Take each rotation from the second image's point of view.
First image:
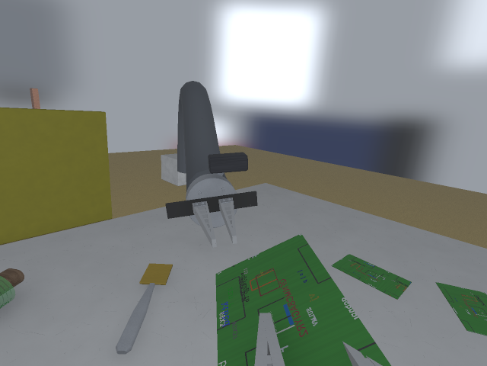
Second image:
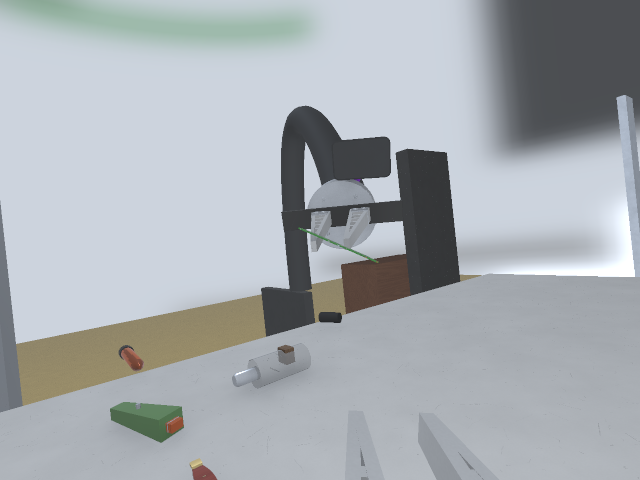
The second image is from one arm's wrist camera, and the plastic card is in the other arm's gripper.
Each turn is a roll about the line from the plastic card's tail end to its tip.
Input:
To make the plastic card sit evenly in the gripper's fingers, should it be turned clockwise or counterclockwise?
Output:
Counterclockwise
